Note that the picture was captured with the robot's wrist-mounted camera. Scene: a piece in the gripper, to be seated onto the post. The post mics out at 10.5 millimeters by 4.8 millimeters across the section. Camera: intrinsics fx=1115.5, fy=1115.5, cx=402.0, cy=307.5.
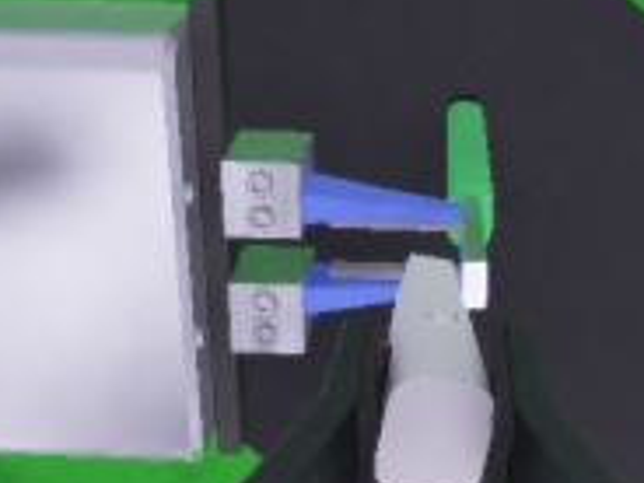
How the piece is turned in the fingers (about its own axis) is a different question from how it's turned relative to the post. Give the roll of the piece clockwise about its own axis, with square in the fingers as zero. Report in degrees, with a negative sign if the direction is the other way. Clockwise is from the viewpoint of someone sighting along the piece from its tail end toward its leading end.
9.7
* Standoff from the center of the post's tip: 1.4 mm
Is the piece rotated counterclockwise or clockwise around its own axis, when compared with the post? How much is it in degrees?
Clockwise, 9.8°
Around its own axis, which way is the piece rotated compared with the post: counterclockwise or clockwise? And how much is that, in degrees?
Clockwise, 9.8°
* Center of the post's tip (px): (474, 285)
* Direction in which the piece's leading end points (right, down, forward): [-0.01, -0.41, 0.91]
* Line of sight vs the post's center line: 25.3°
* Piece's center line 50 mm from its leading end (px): (432, 407)
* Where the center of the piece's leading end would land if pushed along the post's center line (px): (424, 287)
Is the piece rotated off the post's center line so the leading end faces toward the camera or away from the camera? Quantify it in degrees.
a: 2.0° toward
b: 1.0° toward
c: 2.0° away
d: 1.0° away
c
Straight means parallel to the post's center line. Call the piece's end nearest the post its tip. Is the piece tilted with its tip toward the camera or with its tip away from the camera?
It's tilted 2.0° with its tip away from the camera.
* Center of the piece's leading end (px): (424, 289)
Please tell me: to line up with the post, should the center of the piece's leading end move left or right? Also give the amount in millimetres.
Right, 10.5 mm
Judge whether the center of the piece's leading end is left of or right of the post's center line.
Left
